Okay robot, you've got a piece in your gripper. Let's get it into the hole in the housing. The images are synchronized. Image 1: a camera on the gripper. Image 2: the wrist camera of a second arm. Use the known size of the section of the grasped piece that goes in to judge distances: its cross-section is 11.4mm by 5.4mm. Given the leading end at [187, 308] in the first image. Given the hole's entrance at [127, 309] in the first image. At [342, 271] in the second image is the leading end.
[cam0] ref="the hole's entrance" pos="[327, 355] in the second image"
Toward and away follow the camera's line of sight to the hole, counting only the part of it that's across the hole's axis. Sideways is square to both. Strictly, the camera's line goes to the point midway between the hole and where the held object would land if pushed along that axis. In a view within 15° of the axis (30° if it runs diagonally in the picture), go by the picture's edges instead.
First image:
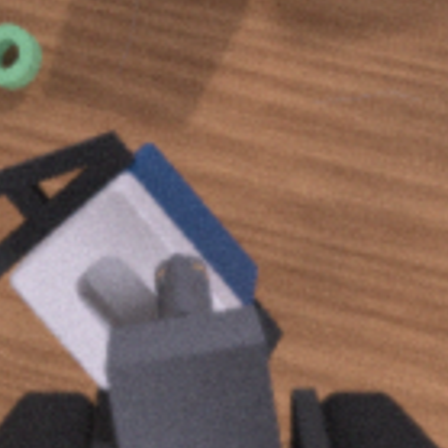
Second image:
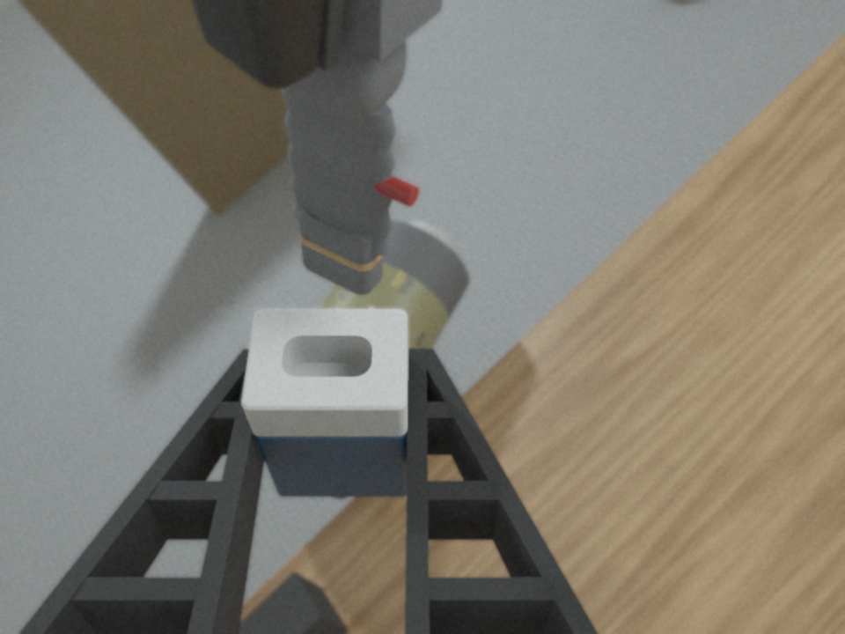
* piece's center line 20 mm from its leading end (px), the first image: [193, 362]
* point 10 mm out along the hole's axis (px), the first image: [116, 334]
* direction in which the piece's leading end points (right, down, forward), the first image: [-0.01, -0.24, 0.97]
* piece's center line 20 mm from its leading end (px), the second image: [339, 155]
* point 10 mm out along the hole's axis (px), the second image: [319, 316]
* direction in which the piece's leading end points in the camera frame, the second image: [-0.06, 0.64, 0.77]
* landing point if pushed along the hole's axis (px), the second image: [347, 312]
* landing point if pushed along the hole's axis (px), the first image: [194, 285]

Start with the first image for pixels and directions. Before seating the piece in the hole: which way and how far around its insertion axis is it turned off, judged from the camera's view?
clockwise 31°

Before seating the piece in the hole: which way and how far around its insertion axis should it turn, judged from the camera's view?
counterclockwise 31°

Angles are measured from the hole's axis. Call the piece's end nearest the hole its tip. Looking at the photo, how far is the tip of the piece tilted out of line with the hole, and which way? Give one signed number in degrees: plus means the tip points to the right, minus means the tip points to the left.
-5°

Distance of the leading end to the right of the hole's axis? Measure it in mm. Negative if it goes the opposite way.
6

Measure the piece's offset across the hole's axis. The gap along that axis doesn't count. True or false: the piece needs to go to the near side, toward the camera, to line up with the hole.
False

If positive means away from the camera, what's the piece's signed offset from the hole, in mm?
-6 mm

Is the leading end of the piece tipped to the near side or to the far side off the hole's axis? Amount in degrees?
3° to the far side

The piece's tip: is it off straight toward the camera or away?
Away, by 3°.

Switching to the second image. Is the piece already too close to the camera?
No
